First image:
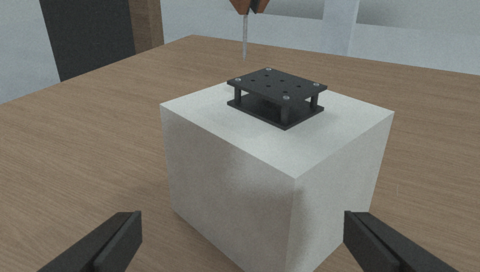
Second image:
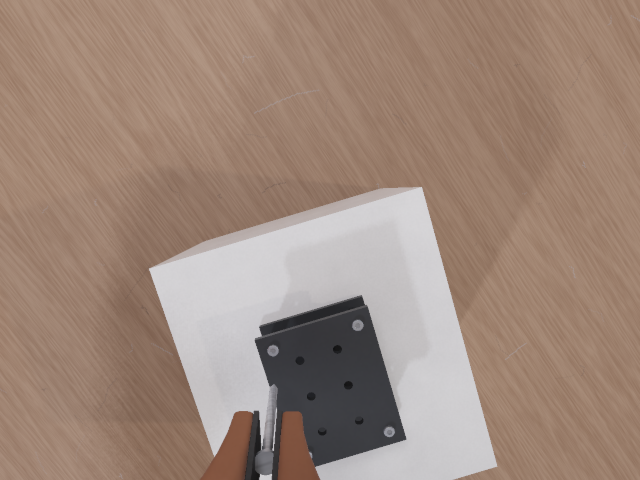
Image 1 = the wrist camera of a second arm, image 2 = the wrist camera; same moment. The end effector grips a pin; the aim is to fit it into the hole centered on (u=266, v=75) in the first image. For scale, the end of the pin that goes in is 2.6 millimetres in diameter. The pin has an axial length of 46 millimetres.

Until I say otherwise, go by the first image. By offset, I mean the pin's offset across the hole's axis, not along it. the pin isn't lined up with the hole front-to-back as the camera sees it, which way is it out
forward, toward the camera
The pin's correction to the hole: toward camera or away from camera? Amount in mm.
Away from camera, 16.8 mm.
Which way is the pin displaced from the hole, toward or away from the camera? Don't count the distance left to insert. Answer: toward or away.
toward
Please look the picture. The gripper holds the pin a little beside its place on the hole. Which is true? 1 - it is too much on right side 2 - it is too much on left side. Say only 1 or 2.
2
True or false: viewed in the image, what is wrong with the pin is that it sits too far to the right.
False
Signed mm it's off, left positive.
15.9 mm
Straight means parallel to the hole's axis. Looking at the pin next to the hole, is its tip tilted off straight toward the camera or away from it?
Its tip is tilted off toward the camera.
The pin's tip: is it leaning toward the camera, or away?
toward
